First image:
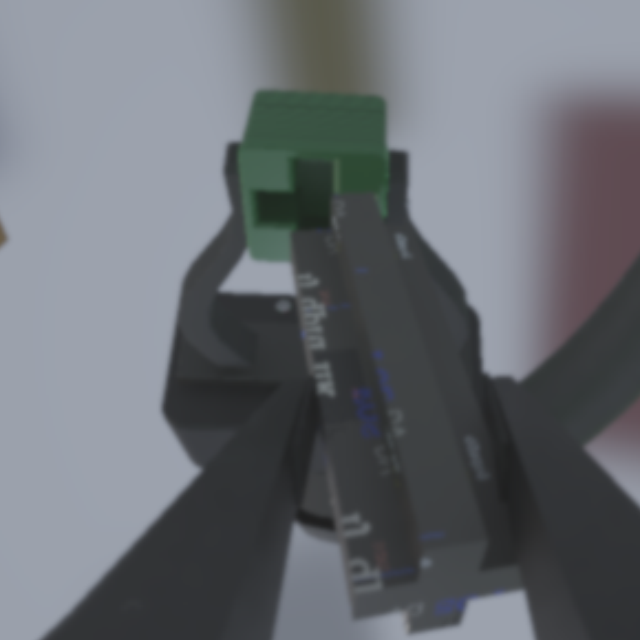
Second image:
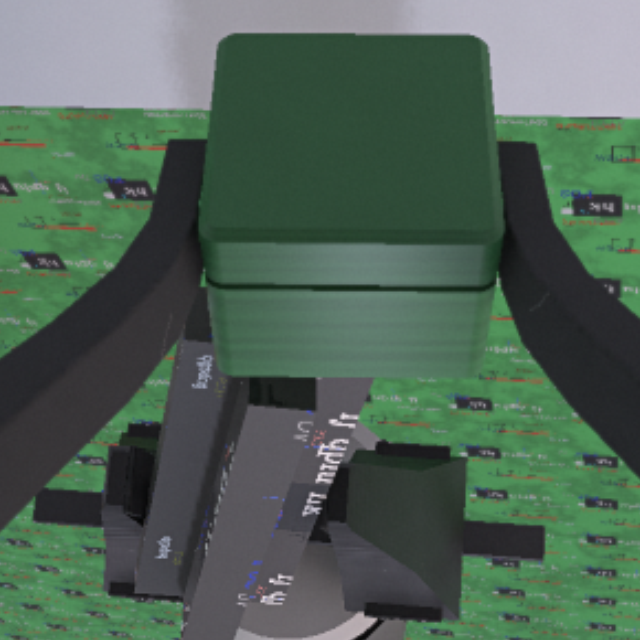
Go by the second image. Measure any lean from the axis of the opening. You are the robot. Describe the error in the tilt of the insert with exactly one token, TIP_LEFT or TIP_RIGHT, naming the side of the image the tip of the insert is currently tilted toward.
TIP_RIGHT
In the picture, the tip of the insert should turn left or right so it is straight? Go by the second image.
left
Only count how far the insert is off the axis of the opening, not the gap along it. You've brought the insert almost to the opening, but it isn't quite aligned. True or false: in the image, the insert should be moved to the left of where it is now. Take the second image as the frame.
False
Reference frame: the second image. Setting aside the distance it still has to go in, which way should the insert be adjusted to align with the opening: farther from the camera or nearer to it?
Nearer
